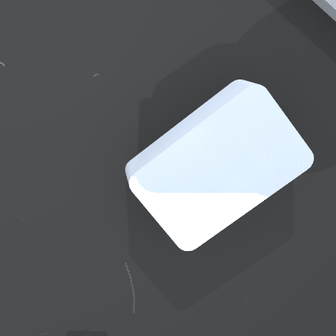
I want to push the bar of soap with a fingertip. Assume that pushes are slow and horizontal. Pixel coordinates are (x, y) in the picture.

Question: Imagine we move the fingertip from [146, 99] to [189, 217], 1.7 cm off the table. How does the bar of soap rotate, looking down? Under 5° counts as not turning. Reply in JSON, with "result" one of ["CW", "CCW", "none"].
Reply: {"result": "CCW"}

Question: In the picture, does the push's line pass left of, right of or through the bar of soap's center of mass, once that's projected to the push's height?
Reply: Left of it

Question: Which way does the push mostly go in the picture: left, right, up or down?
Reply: down
